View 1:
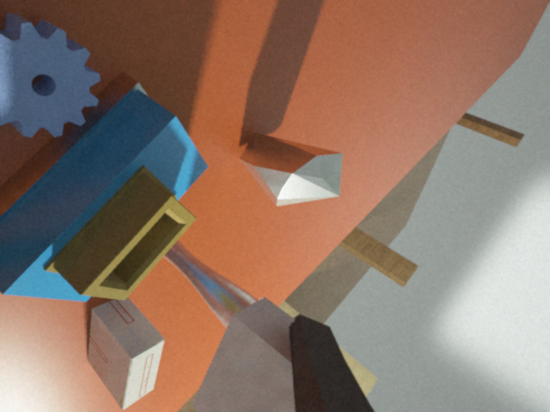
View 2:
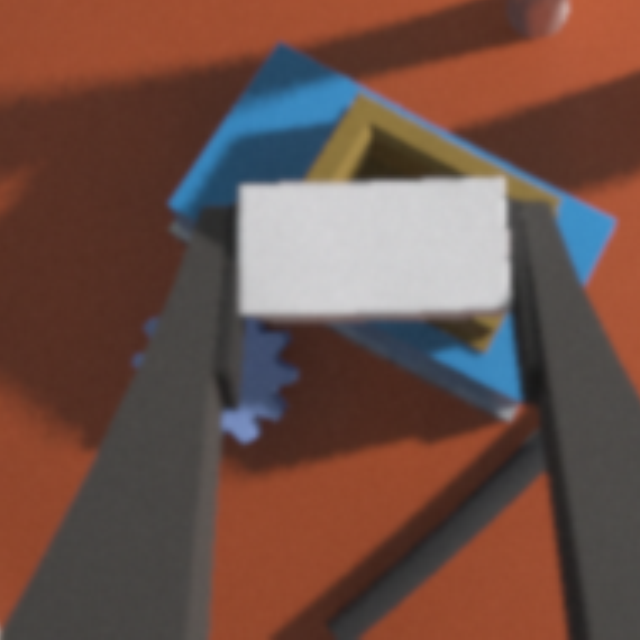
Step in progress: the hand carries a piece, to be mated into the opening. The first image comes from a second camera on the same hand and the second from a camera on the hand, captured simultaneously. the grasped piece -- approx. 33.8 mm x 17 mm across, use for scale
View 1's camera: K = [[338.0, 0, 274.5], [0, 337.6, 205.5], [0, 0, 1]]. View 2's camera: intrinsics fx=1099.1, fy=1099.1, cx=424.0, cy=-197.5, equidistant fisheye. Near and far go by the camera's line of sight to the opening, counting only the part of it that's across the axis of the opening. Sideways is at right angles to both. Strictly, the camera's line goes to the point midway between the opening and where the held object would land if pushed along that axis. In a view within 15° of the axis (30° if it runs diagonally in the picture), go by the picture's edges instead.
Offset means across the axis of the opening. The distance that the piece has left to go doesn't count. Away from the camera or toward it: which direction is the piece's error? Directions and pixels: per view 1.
Toward the camera.
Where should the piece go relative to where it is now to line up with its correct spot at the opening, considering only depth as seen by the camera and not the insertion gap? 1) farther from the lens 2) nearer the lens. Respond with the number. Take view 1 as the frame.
1
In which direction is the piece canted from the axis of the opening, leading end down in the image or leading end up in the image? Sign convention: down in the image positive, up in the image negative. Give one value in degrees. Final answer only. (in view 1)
1
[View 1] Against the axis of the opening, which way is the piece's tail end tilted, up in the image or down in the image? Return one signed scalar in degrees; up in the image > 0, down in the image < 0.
1
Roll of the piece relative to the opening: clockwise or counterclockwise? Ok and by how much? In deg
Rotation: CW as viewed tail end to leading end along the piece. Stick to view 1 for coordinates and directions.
31 deg counterclockwise
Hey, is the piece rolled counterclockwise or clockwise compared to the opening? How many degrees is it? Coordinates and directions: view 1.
31 deg counterclockwise
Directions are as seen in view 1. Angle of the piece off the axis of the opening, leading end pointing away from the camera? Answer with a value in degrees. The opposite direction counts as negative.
9
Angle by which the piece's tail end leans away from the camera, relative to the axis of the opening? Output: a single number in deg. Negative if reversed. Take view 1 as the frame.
-9
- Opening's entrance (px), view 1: (146, 251)
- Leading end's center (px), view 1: (229, 349)
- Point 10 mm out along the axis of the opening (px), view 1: (163, 266)
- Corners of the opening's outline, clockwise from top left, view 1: (166, 214), (182, 225), (128, 286), (105, 282)
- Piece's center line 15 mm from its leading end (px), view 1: (267, 382)
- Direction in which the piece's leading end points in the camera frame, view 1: [-0.78, -0.47, 0.40]
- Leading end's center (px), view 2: (385, 264)
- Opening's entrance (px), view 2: (424, 208)
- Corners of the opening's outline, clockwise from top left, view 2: (371, 133), (518, 211), (478, 284), (328, 203)
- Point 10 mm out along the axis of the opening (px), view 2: (428, 196)
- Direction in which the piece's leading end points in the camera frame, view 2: [0.03, 0.48, 0.88]
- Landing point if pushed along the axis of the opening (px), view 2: (368, 316)
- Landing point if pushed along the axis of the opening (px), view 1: (111, 240)
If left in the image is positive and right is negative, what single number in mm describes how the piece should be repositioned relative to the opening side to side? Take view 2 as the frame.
-10.9 mm
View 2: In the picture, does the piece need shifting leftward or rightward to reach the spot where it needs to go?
It needs shifting rightward.
